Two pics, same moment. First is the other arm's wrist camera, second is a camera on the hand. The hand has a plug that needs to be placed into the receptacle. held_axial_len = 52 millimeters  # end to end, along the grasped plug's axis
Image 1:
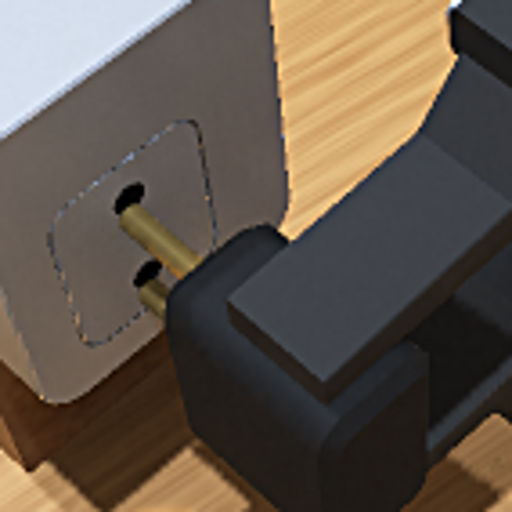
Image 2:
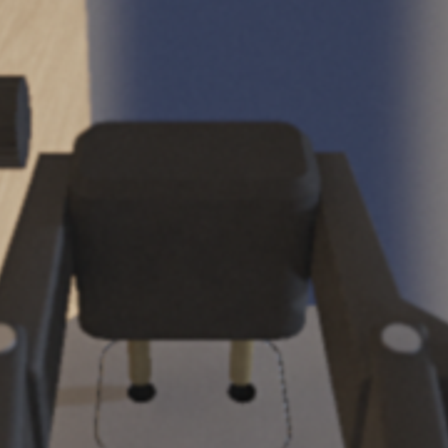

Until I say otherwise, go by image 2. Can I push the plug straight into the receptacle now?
No. Shift the plug 2 mm toward the camera. Then guide it straight in.
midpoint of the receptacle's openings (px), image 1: (139, 237)
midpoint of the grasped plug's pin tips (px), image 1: (137, 253)
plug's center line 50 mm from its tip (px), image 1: (375, 460)
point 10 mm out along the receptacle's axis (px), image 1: (183, 276)
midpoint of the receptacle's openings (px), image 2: (191, 392)
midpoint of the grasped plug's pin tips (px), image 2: (189, 378)
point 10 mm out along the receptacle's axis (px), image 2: (192, 354)
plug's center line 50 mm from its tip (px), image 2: (192, 160)
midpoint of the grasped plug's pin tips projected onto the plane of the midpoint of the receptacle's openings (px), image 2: (189, 384)
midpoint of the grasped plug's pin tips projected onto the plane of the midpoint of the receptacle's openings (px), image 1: (130, 246)
